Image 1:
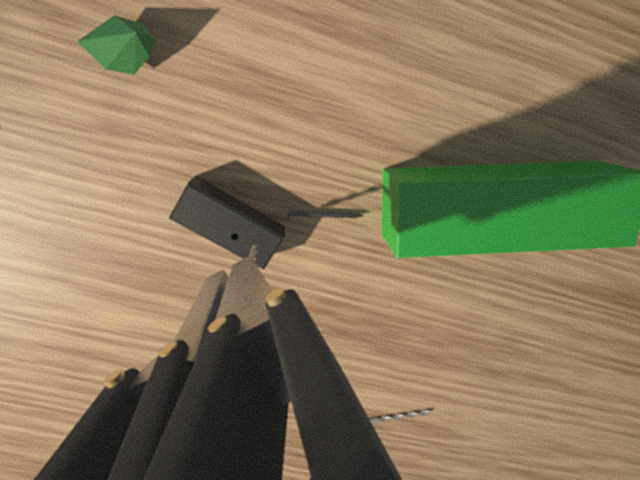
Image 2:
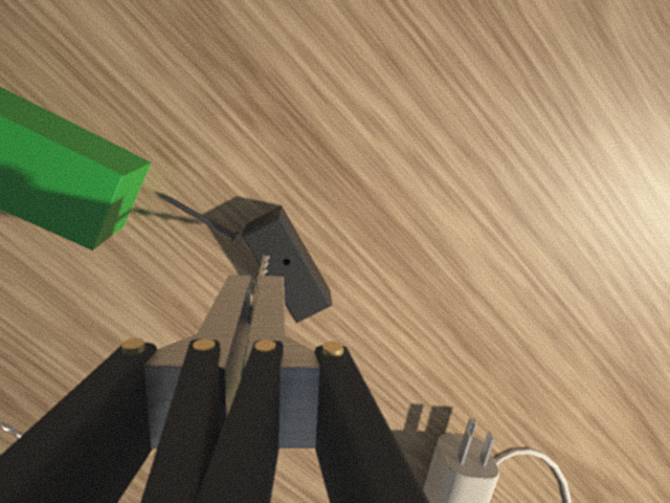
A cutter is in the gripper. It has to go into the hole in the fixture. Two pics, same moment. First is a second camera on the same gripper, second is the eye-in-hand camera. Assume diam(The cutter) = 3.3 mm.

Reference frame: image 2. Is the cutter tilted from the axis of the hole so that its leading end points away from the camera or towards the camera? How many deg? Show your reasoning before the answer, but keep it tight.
If it were straight, the cutter would be seen about 20° from end-on
It's seen about 20° from end-on
Its tail end leans 20 - 20 = 0°
So: 0°
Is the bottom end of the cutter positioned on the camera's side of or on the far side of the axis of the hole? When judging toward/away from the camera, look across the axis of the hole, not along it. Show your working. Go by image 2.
Image 2: leading end at (266, 256), hole at (286, 262)
Image 1: leading end at (255, 246), hole at (234, 236)
Let g be the gap along the axis, d the offset away from image 2's camera, and s the offset to the right in image 2
s ≈ -9.0 mm
In image 2 it looks -1.7 mm out along the axis: 0.35 g + 0.93 d + 0.06 s = -1.7
In image 1 it looks 0.8 mm out along the axis: 0.34 g - 0.69 d + 0.64 s = 0.8
Solving: g = 9.5 mm, d = -4.8 mm
So: Camera's side
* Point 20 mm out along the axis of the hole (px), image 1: (229, 251)
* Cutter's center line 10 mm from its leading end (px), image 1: (253, 253)
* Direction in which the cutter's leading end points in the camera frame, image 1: [-0.06, -0.32, 0.94]
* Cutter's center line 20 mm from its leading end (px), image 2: (262, 273)
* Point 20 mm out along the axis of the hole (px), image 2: (284, 279)
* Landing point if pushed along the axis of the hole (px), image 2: (268, 249)
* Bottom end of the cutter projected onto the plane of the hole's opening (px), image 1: (256, 239)
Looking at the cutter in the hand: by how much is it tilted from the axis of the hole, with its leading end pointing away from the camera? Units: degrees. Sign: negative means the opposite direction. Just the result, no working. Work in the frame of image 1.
0
